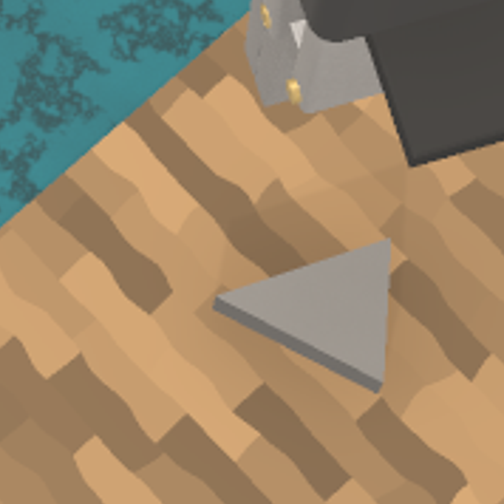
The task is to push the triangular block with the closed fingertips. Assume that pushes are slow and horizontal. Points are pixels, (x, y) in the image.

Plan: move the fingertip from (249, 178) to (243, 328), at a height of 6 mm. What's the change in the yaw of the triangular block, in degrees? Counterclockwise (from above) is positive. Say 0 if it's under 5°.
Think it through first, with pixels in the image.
In the image, it goes mostly down.
The center of mass is at (327, 311).
The push's line passes left of the center of mass.
Pushing down, left of the center of mass, turns it counterclockwise.
Answer: 37
